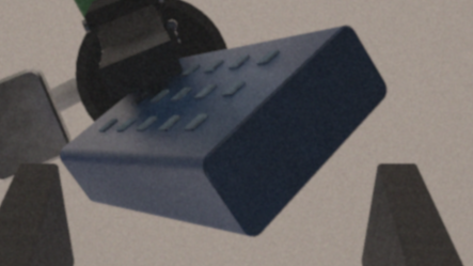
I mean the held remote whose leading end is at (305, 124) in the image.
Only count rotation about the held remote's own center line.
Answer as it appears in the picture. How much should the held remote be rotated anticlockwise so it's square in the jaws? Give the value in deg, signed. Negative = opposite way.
-12

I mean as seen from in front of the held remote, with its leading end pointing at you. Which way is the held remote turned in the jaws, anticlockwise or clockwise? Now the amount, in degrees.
12° anticlockwise

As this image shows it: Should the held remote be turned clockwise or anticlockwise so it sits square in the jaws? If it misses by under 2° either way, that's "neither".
clockwise

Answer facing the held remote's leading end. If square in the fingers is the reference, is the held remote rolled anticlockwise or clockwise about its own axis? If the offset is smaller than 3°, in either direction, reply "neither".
anticlockwise
